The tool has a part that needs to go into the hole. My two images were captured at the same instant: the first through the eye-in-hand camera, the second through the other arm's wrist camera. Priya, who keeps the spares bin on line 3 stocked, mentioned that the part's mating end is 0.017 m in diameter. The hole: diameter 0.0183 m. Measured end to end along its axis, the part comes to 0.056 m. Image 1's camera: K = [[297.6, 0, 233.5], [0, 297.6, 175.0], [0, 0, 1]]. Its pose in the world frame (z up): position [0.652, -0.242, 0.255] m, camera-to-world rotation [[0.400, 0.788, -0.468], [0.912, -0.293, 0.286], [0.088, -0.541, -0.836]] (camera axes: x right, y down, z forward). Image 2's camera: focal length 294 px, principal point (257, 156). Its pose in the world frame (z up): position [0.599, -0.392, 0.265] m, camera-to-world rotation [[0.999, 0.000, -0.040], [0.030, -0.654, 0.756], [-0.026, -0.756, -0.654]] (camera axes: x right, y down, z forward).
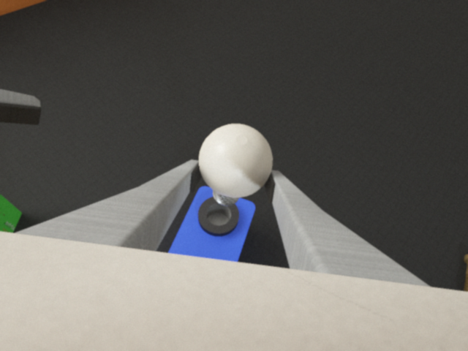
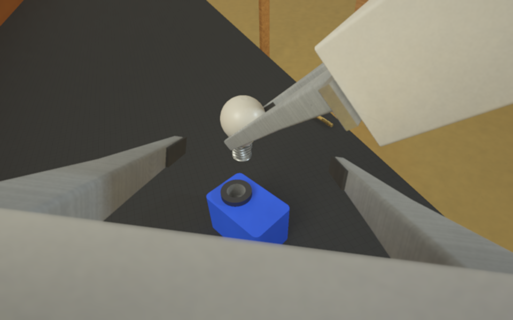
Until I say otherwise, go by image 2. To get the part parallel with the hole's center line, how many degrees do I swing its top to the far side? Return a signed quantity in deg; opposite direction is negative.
0
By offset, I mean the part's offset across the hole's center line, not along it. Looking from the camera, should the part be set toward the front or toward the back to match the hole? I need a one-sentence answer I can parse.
It should be set toward the back.
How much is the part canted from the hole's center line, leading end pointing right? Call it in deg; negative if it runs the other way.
-5
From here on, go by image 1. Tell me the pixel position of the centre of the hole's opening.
(218, 214)
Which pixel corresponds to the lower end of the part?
(226, 193)
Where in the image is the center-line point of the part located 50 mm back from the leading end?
(239, 147)
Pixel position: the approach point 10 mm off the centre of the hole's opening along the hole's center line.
(219, 207)
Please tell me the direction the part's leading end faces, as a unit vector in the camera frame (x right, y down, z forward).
[-0.14, 0.47, 0.87]
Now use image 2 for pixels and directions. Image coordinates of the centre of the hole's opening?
(236, 190)
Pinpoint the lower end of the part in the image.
(241, 155)
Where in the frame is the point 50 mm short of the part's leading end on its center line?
(243, 105)
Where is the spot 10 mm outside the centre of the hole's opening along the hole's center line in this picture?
(235, 183)
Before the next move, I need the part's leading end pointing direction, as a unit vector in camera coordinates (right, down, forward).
[-0.06, 0.76, 0.64]
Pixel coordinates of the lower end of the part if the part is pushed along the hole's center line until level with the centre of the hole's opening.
(244, 191)
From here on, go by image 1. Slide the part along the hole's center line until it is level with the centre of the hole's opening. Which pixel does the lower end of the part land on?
(222, 224)
